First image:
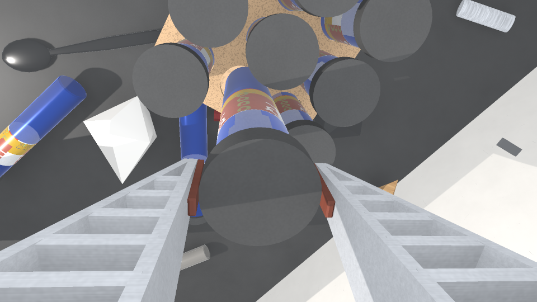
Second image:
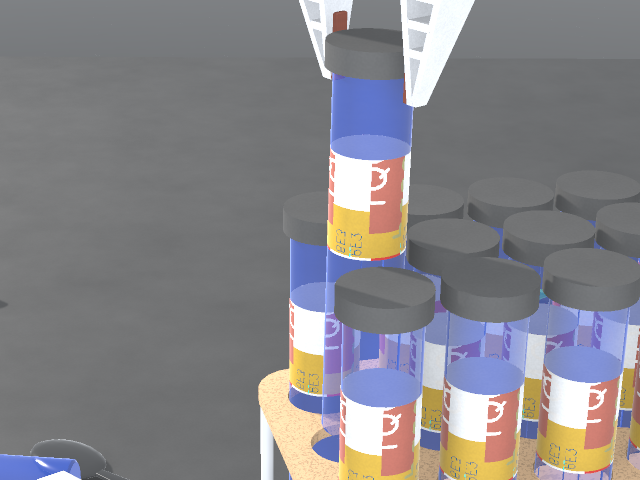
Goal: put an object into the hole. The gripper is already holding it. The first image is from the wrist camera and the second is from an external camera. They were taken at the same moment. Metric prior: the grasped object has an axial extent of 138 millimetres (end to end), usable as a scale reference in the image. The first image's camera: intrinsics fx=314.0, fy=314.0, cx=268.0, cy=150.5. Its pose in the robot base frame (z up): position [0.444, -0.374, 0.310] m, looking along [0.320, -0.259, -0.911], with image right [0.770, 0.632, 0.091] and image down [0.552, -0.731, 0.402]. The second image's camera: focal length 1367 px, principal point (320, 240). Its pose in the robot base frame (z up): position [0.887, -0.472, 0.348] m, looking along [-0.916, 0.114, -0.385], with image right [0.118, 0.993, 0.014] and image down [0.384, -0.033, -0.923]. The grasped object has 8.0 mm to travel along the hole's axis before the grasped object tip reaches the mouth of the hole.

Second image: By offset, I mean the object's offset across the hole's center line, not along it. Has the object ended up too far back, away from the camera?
No

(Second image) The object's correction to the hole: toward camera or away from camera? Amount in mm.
Away from camera, 1.3 mm.

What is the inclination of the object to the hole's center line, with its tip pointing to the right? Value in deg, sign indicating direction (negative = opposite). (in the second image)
-1
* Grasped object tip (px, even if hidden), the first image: (245, 86)
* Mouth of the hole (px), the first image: (240, 86)
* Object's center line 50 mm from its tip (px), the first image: (248, 106)
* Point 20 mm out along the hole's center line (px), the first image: (240, 92)
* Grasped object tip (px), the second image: (358, 425)
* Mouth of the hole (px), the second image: (349, 443)
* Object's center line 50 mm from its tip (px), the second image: (364, 295)
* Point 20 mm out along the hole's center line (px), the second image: (350, 393)
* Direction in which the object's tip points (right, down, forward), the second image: [-0.03, 0.92, 0.38]
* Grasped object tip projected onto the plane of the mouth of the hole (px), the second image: (358, 445)
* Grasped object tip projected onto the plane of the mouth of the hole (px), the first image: (245, 84)

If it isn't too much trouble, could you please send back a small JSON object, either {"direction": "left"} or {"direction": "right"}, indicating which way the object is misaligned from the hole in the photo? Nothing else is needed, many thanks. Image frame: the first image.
{"direction": "right"}

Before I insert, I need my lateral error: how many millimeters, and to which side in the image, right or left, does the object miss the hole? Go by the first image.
3.2 mm, right

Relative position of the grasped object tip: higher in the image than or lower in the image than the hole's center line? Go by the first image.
Higher
